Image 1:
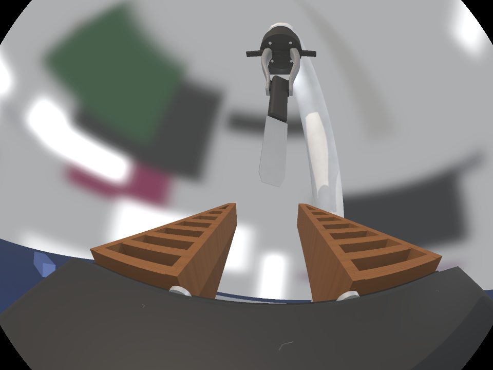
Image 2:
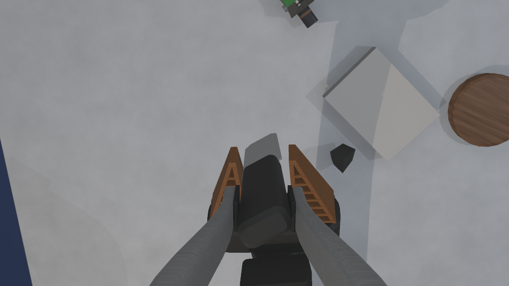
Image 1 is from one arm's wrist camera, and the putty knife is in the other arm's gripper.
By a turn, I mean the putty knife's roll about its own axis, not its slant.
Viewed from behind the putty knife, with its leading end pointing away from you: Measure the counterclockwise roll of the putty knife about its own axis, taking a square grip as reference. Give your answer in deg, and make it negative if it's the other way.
29
